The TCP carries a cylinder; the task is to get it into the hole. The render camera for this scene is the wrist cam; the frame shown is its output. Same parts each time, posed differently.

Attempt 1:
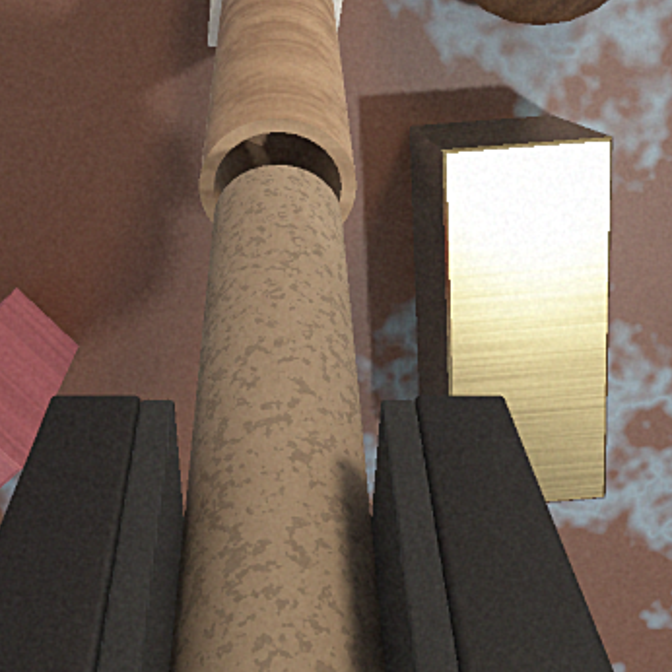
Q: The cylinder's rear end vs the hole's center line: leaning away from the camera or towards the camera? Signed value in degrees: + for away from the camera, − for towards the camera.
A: 0
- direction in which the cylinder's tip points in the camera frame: [0.00, -0.59, 0.81]

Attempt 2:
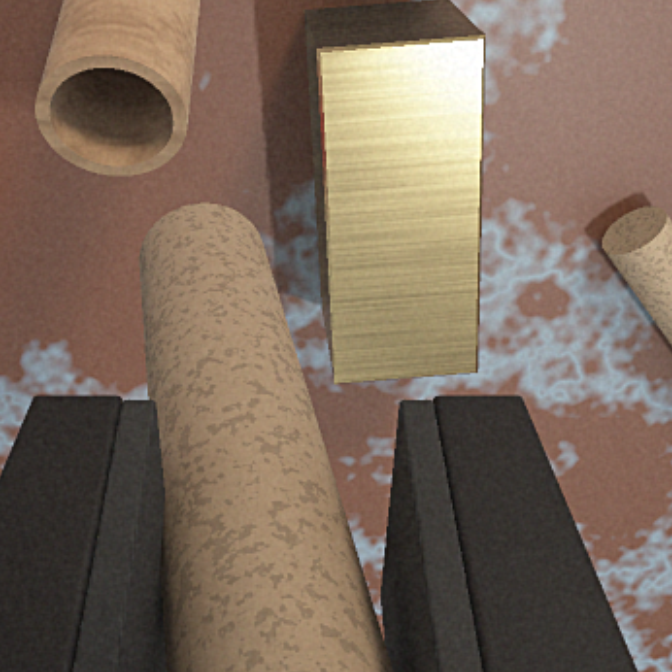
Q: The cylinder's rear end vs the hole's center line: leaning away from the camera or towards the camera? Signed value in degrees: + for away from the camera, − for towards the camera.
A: -18
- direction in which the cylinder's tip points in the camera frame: [-0.15, -0.48, 0.86]

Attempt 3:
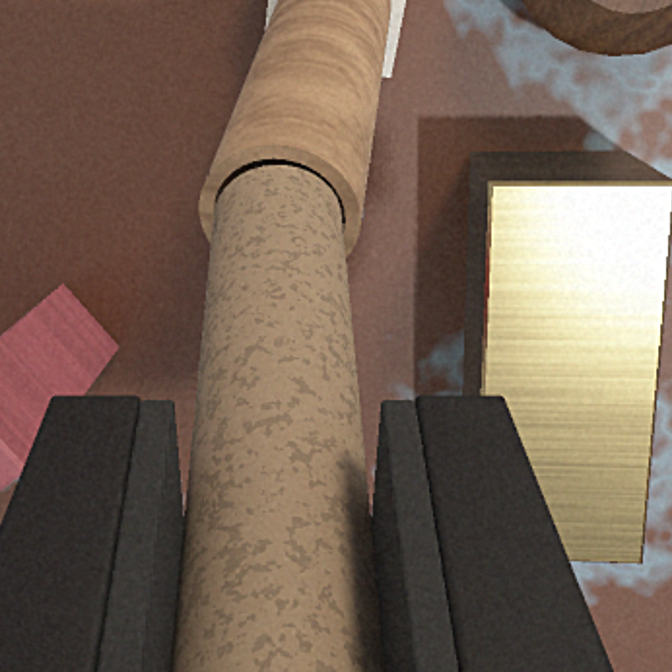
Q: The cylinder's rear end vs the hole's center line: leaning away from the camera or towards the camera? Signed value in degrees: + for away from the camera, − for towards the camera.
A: -2
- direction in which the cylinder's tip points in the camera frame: [0.00, -0.59, 0.81]

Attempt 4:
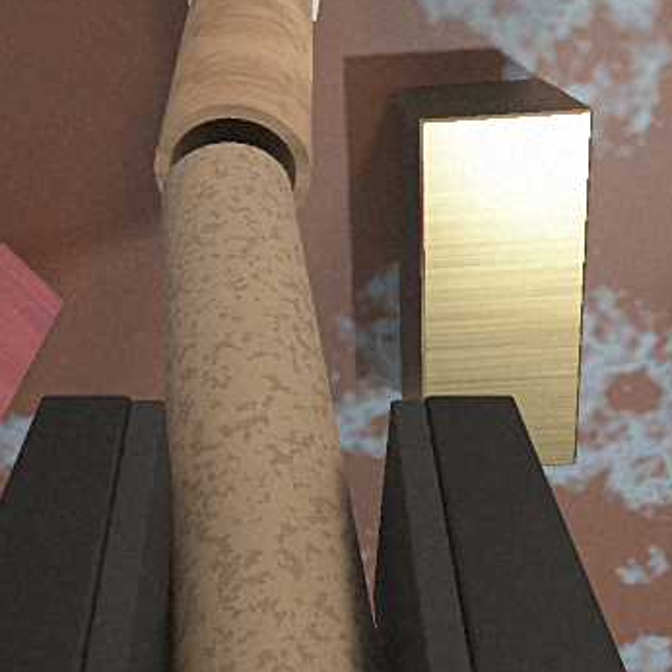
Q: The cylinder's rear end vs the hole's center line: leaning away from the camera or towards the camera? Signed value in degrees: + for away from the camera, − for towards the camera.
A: -1
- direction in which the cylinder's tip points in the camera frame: [-0.10, -0.64, 0.76]

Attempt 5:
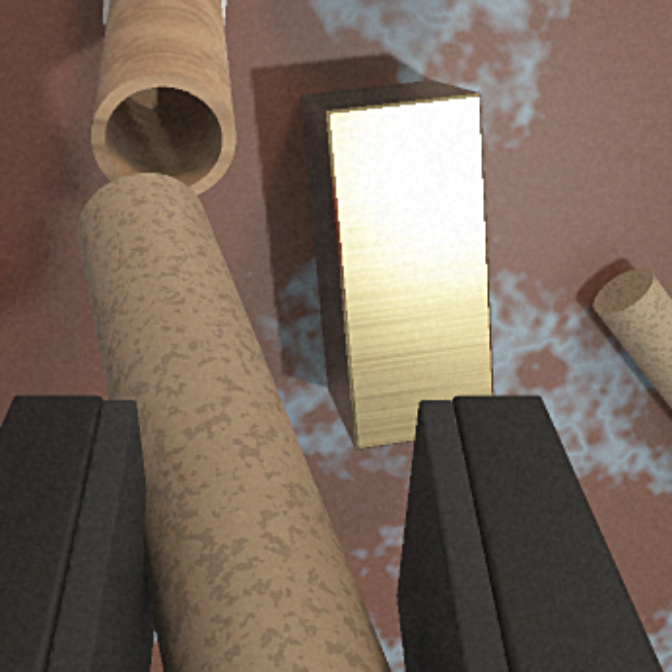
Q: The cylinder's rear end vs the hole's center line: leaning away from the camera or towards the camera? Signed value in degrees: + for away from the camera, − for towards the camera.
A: -1
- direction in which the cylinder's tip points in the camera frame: [-0.27, -0.56, 0.78]

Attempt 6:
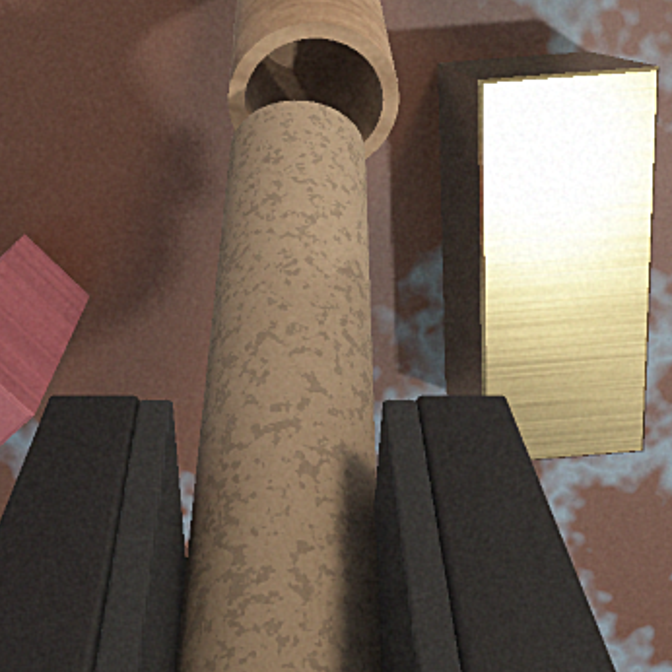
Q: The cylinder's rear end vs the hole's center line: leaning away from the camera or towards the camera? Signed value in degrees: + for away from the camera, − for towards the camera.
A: 11
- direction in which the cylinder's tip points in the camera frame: [0.04, -0.74, 0.67]

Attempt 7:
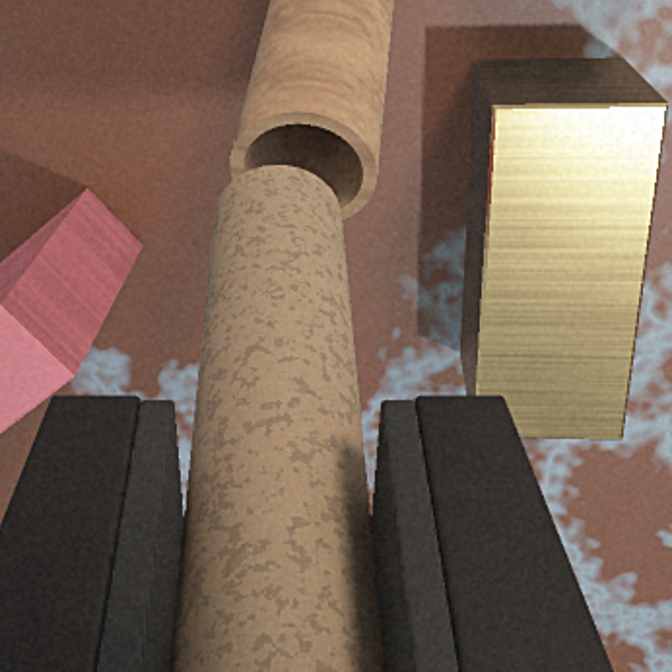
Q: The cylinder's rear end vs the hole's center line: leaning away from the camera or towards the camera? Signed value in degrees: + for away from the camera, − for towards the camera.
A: -11
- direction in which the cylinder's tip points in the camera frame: [0.00, -0.59, 0.81]

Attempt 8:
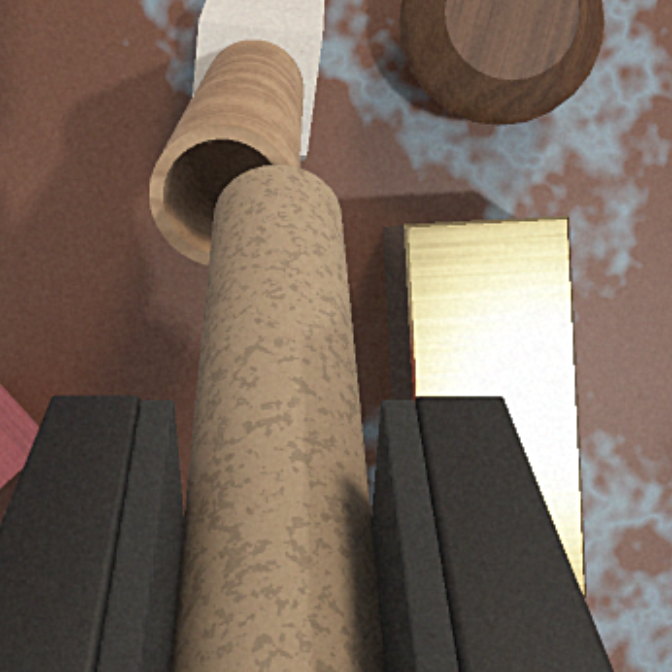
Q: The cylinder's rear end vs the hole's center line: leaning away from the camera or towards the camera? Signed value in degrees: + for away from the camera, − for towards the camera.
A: 13
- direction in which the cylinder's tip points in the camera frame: [0.00, -0.59, 0.81]
